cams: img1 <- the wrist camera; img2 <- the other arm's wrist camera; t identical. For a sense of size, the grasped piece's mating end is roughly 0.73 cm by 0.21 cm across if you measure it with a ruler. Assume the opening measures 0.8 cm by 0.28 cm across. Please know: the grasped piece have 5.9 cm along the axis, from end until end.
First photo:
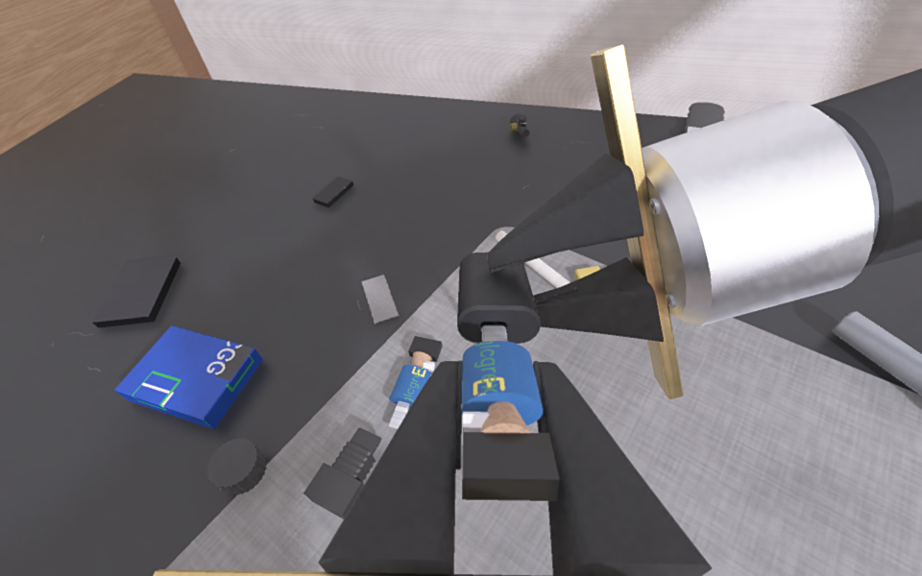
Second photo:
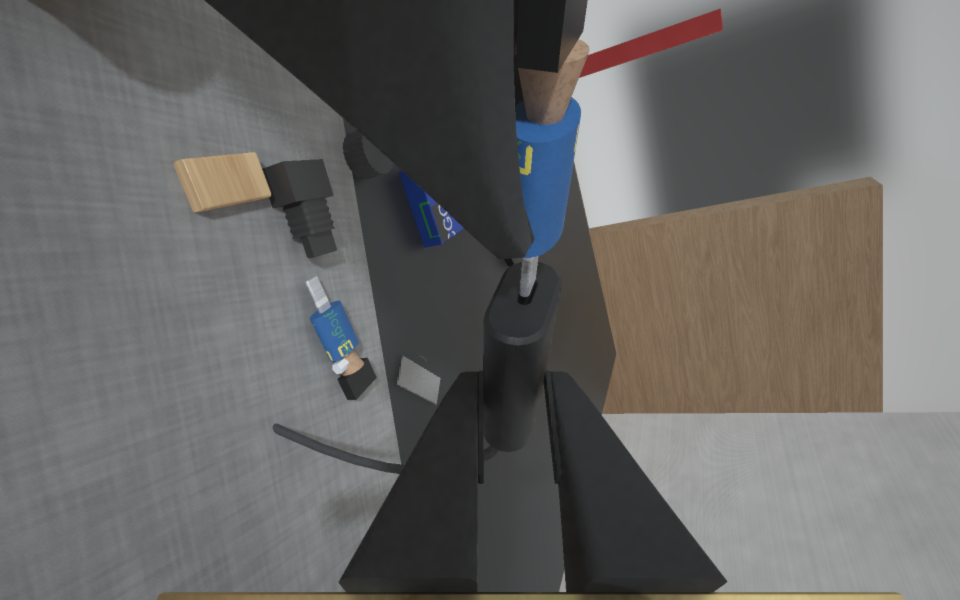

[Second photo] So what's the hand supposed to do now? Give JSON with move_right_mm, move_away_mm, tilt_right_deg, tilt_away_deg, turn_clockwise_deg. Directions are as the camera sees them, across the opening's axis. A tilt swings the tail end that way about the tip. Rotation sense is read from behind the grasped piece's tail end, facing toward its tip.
{"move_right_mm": 0.0, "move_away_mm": 0.0, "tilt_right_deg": 0, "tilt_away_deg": 0, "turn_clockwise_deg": 0}
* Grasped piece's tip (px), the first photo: (493, 328)
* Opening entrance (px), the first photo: (493, 326)
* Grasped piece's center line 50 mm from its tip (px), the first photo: (506, 453)
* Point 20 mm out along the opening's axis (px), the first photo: (497, 363)
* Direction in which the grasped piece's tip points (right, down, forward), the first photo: [0.01, -0.43, 0.90]
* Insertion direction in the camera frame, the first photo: [0.01, -0.43, 0.90]
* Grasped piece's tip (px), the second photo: (527, 286)
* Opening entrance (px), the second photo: (527, 291)
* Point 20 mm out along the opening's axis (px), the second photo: (535, 214)
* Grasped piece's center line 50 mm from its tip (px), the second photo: (554, 25)
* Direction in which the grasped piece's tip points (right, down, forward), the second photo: [0.00, 0.70, 0.72]
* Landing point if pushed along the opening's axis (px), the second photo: (527, 291)
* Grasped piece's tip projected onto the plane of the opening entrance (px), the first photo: (493, 326)
